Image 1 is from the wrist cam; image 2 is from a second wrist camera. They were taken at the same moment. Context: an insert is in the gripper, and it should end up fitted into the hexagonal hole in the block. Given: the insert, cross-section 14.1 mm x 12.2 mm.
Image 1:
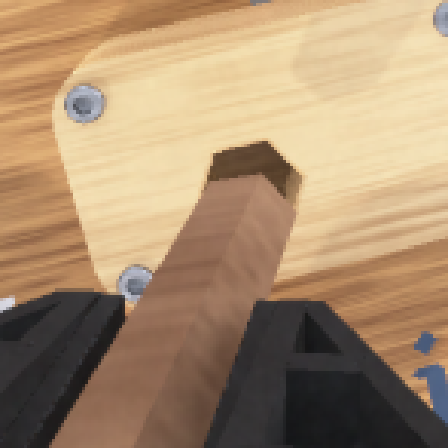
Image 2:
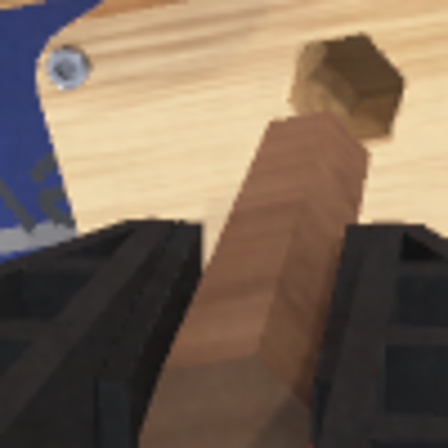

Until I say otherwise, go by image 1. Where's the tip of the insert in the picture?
(245, 220)
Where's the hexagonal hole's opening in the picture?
(251, 190)
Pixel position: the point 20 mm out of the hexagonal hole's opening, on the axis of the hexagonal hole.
(250, 239)
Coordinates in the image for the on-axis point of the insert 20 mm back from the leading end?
(214, 288)
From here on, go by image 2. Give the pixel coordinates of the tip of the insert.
(310, 165)
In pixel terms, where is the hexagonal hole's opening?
(345, 92)
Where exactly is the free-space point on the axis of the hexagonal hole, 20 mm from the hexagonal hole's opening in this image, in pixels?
(303, 147)
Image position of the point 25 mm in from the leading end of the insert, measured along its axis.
(284, 251)
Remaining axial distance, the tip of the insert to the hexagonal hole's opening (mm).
19 mm
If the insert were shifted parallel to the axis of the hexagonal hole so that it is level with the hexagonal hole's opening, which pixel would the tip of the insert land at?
(350, 110)
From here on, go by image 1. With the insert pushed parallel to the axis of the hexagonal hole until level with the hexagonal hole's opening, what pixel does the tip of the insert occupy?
(247, 175)
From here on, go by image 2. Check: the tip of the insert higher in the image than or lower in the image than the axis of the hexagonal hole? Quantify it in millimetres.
2 mm lower
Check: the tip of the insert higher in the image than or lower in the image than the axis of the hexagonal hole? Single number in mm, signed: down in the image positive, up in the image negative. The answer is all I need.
2
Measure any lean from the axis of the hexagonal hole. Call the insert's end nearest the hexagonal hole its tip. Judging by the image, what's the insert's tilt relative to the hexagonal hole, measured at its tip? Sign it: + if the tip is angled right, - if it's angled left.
-9°
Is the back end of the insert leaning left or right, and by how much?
Right, 9°
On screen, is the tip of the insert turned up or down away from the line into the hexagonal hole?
down
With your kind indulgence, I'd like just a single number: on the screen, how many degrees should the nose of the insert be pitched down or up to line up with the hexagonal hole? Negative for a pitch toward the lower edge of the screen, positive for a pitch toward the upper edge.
+2°
